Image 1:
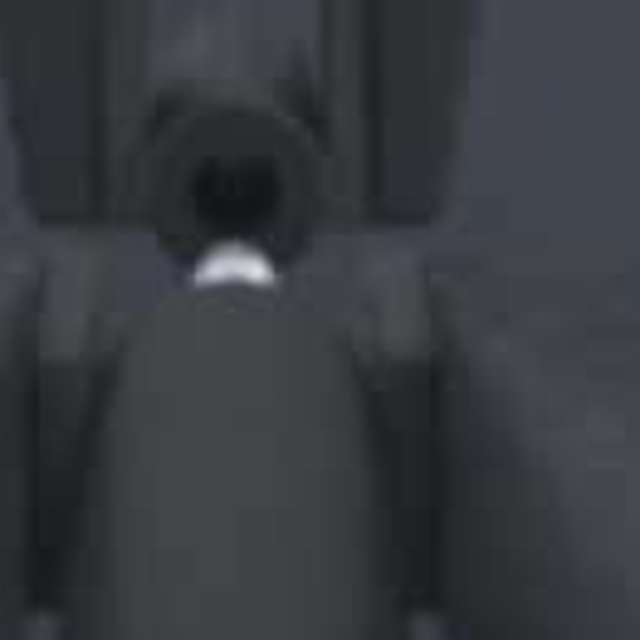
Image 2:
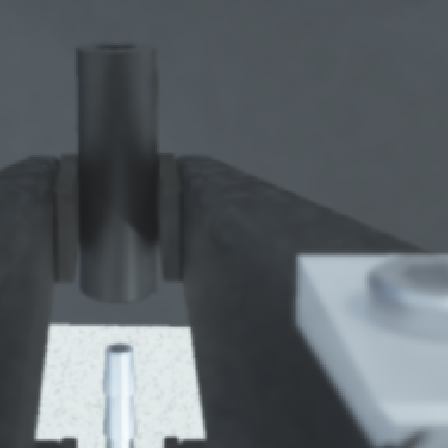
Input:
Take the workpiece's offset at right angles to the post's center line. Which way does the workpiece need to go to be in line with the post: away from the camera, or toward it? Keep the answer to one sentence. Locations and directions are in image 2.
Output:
It needs to go away from the camera.
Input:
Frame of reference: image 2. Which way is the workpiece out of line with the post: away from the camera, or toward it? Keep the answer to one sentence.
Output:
It is out of line toward the camera.
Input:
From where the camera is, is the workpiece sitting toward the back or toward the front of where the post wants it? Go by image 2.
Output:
front
